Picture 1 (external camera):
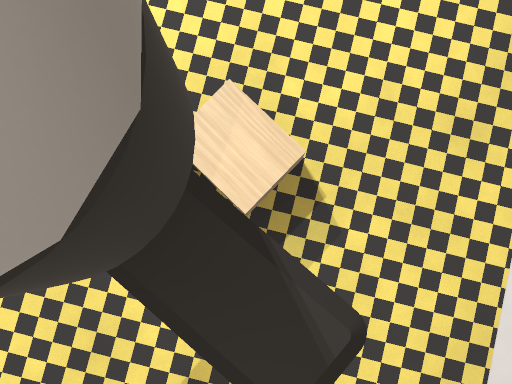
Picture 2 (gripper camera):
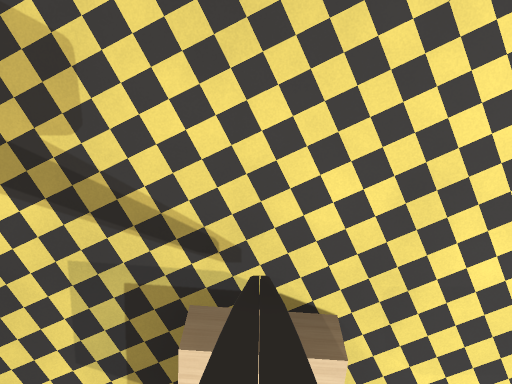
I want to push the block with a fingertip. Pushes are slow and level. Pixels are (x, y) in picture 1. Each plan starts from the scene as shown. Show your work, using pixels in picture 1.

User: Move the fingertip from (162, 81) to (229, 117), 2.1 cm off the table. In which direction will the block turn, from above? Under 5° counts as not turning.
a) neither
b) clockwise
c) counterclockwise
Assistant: Center of mass: (238, 150)
Looking along the push, its line passes 1.3 cm left of the center of mass.
Pushing on the left turns it clockwise.
Answer: b

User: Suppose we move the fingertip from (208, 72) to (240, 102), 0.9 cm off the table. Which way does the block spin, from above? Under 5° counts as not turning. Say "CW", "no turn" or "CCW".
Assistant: Center of mass: (238, 150)
Looking along the push, its line passes 2.2 cm left of the center of mass.
Pushing on the left turns it clockwise.
Answer: CW

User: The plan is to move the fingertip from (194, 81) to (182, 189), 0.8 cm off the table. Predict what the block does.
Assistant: Center of mass: (238, 150)
Looking along the push, its line passes 3.1 cm right of the center of mass.
Pushing on the right turns it counterclockwise.
Answer: It slides, and turns counterclockwise by about 30° (seen from above).
